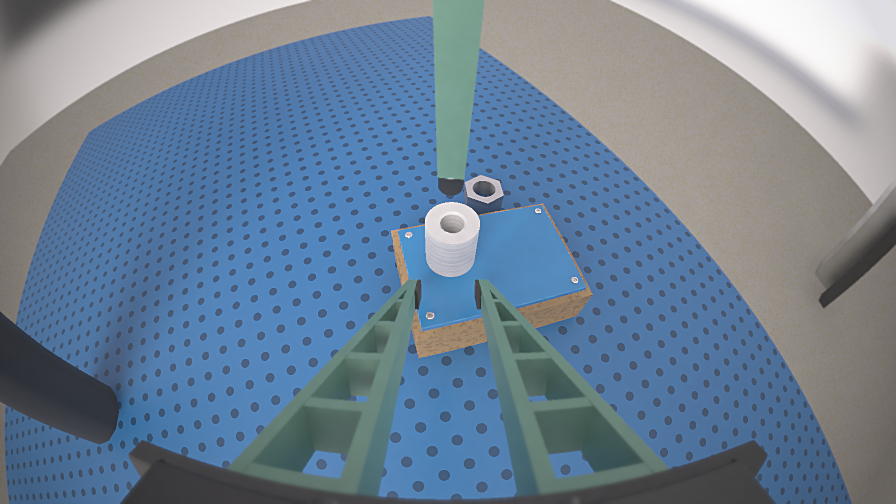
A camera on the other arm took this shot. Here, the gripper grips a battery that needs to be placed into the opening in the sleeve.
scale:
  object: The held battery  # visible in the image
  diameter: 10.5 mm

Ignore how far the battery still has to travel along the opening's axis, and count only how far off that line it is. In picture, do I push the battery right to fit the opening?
Yes
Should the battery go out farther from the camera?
Yes
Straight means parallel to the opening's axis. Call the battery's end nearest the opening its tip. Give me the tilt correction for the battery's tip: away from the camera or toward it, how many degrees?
Toward the camera, 11°
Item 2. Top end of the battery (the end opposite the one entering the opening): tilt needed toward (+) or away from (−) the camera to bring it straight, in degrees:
-11°
